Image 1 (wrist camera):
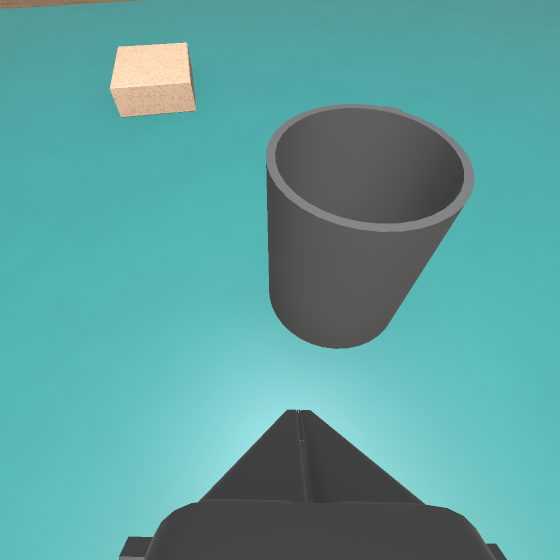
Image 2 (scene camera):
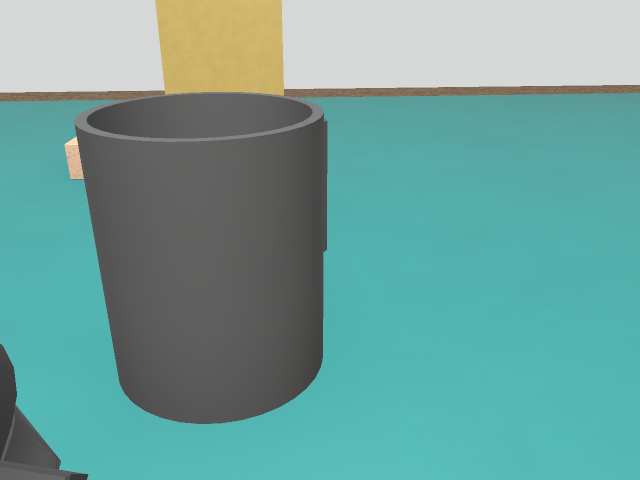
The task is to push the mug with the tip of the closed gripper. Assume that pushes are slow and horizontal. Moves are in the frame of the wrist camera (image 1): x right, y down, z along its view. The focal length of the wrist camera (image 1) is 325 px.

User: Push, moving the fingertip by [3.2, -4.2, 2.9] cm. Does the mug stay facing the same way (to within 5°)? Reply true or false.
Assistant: false

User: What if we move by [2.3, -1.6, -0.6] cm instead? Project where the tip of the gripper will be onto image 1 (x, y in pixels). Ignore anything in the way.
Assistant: [351, 394]
